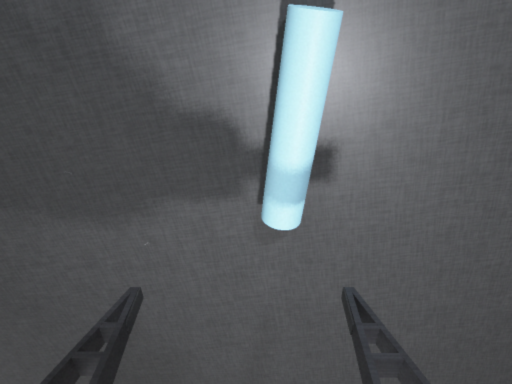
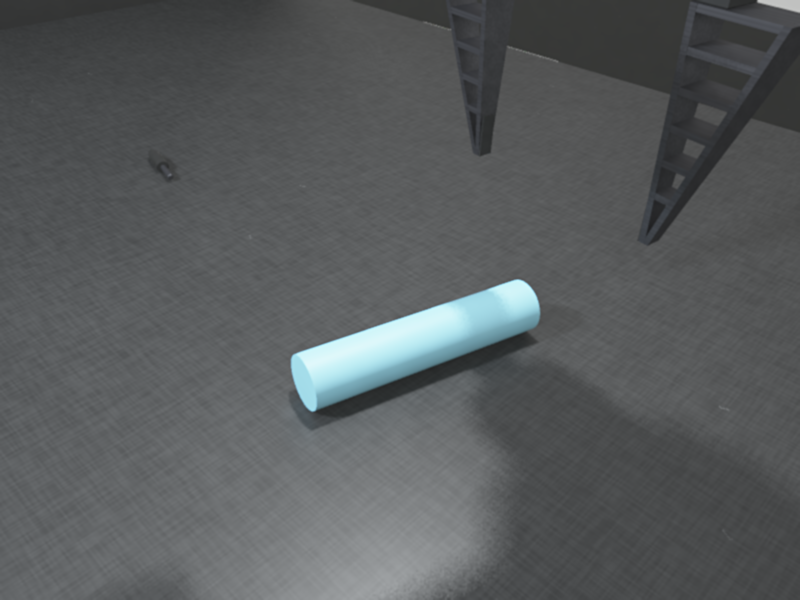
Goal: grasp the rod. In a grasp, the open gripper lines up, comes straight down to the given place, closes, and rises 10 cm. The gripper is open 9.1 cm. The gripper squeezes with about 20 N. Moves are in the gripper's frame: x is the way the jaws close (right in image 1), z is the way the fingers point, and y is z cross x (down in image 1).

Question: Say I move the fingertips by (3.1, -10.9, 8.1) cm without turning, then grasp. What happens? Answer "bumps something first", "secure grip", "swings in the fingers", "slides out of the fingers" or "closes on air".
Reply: secure grip
